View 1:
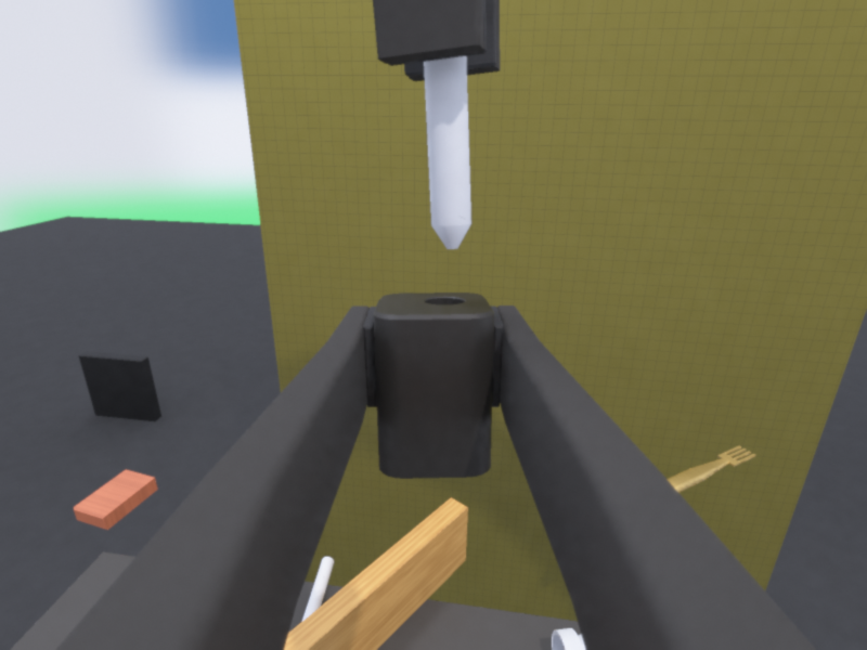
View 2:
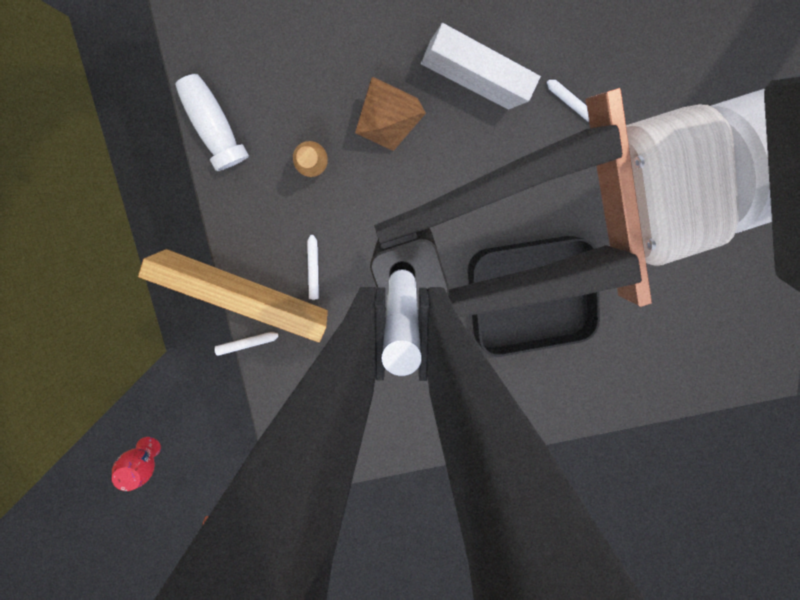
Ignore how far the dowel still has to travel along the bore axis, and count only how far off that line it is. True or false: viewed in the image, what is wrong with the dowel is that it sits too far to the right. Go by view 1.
True

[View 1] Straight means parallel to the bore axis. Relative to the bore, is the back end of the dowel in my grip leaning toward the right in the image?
No

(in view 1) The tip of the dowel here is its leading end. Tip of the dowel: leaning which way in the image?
Right
